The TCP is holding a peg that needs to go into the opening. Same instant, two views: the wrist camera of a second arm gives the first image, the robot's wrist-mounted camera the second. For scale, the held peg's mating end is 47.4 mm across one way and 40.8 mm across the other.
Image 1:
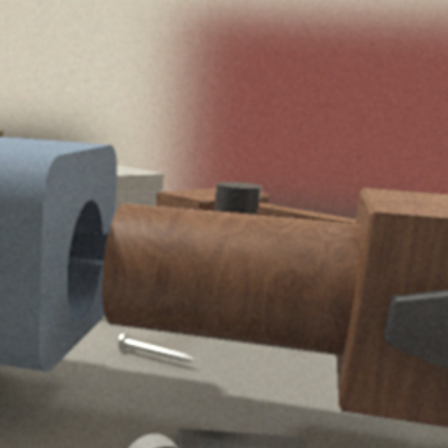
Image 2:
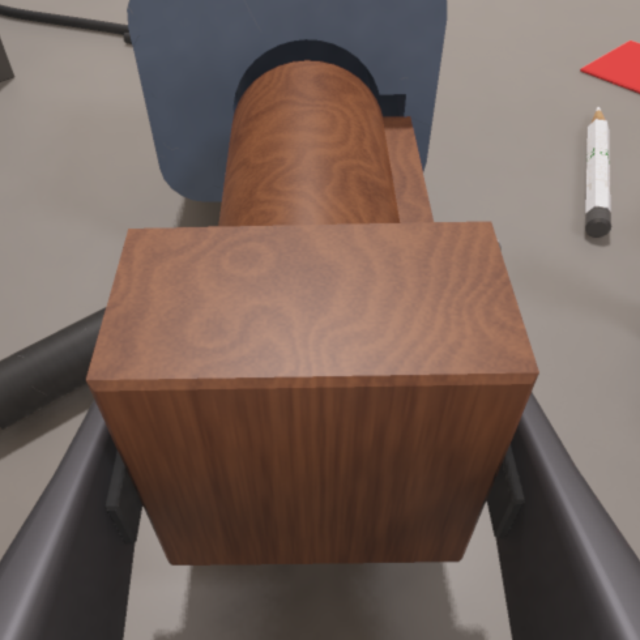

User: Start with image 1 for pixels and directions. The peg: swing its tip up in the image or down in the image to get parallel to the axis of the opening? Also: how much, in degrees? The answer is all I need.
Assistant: 0.0 degrees
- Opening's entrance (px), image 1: [86, 261]
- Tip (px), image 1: [118, 264]
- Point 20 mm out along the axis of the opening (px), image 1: [144, 267]
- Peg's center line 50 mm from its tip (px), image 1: [271, 282]
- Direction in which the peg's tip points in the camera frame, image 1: [-0.96, -0.13, 0.26]
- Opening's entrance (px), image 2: [307, 115]
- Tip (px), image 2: [307, 137]
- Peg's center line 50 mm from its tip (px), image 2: [309, 260]
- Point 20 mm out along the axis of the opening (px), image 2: [307, 154]
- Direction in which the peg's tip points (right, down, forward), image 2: [0.00, -0.76, 0.65]
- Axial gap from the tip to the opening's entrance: 11 mm
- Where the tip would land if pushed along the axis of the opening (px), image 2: [307, 115]
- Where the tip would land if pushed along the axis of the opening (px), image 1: [86, 261]
